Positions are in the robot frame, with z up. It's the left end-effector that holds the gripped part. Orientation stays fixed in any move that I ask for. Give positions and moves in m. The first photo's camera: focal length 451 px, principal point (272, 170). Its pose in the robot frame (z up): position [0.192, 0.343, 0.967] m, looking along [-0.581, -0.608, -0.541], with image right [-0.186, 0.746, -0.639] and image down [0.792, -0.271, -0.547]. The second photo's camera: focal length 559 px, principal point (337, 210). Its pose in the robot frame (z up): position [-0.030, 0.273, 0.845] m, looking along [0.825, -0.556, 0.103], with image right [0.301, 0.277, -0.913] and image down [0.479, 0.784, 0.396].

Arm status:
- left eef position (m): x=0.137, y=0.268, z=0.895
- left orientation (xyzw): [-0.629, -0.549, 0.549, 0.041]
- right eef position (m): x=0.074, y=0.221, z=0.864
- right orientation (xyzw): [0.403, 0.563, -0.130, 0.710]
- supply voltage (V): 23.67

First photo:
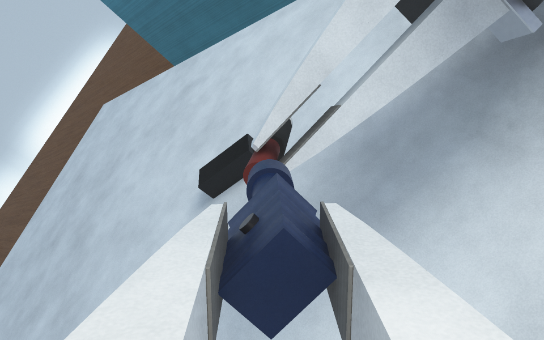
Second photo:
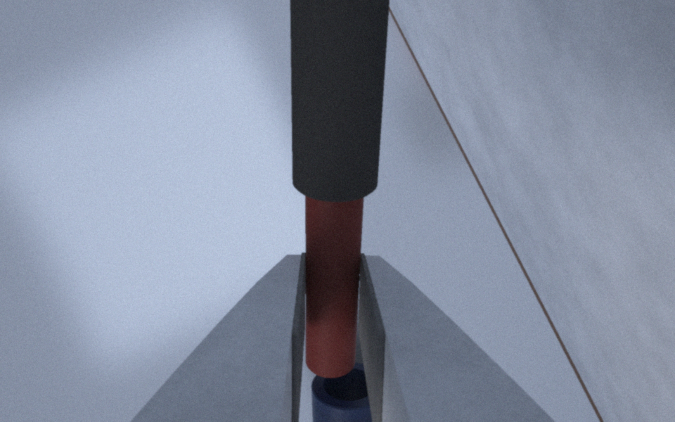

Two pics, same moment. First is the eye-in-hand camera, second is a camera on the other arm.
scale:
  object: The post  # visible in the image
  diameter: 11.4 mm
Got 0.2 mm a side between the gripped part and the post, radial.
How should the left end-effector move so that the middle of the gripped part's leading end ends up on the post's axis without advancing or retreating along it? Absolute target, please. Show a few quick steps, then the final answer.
Now at x=0.137, y=0.268, z=0.895
Move by x=0.000, y=-0.004, z=0.004
x: 0.137 + 0.000 = 0.137
y: 0.268 - 0.004 = 0.264
z: 0.895 + 0.004 = 0.899
So: x=0.137, y=0.264, z=0.899

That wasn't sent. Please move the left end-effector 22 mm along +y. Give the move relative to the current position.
x=0.000, y=0.022, z=0.000
